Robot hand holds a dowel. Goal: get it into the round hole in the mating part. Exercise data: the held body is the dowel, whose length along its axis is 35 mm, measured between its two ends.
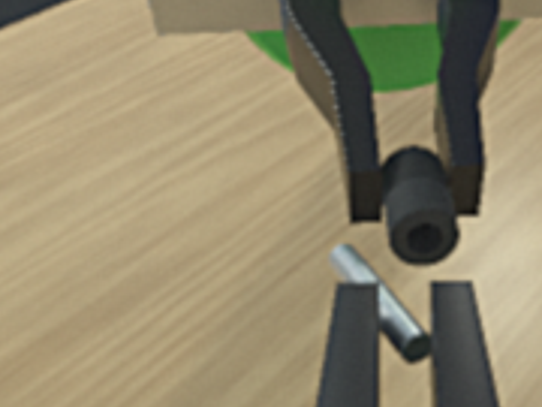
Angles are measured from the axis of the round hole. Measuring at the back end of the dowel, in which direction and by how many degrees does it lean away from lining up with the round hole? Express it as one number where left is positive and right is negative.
-18.9°
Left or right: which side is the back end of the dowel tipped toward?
Right
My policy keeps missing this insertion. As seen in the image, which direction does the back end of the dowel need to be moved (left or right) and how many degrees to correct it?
Left, 18.9 degrees
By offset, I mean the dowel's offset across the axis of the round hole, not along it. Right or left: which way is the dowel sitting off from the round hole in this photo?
left
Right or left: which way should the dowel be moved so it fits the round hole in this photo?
right
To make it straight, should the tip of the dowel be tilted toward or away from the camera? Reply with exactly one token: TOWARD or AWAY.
TOWARD
